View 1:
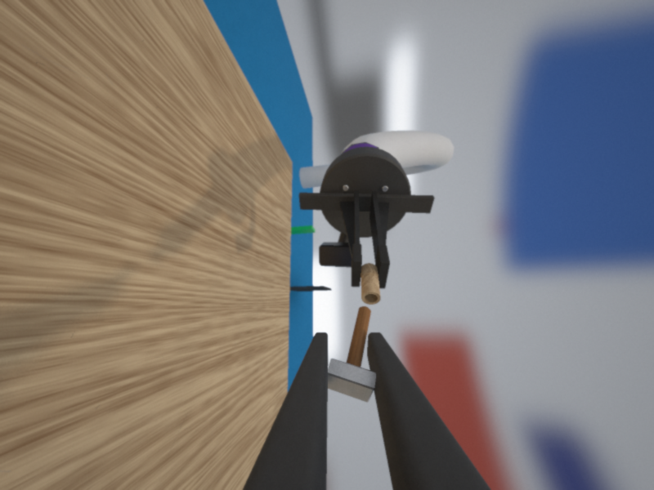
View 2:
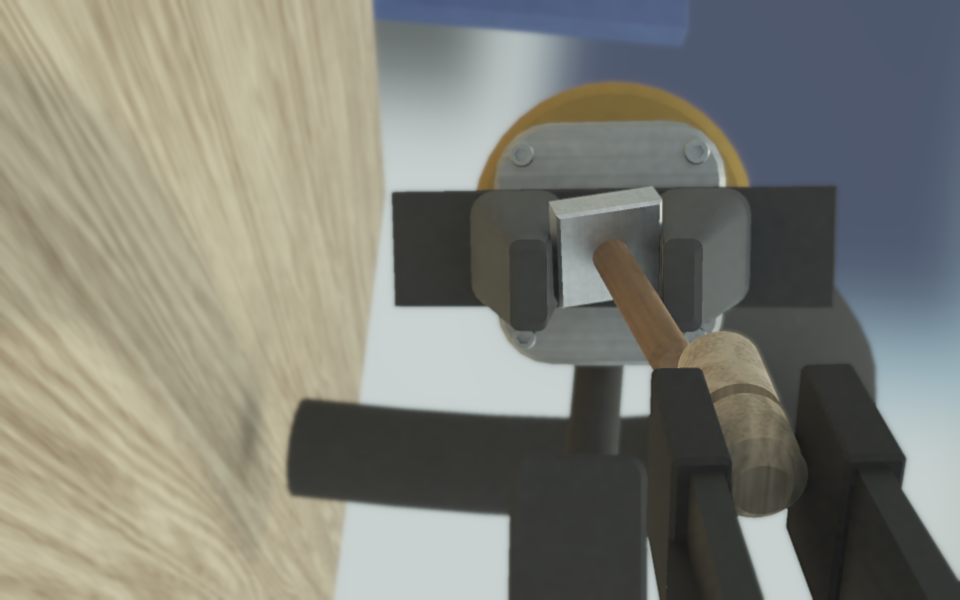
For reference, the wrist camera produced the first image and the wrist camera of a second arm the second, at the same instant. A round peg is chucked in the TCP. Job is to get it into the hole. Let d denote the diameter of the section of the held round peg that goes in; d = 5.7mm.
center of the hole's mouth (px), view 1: (371,298)
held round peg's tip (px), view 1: (365,308)
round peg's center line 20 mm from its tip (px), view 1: (356,350)
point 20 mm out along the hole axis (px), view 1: (373,333)
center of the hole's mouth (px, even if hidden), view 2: (719,367)
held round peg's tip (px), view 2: (673,361)
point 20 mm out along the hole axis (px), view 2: (693,293)
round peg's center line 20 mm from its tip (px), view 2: (627,284)
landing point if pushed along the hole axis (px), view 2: (685,405)
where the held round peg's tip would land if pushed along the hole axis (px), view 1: (364,291)
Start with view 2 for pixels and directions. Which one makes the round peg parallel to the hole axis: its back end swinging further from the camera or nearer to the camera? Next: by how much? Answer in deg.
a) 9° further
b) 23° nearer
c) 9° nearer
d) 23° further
a
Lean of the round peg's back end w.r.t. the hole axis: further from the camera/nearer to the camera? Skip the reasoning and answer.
nearer
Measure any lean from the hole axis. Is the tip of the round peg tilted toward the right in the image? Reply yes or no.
yes
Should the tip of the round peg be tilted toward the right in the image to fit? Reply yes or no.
no
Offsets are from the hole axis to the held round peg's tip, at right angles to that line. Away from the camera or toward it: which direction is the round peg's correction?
Toward the camera.
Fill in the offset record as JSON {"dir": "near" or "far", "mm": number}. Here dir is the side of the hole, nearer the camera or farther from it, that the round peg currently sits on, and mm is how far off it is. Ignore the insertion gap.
{"dir": "far", "mm": 4}
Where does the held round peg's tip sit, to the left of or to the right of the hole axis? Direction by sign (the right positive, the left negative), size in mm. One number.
-5
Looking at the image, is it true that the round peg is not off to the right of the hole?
Yes
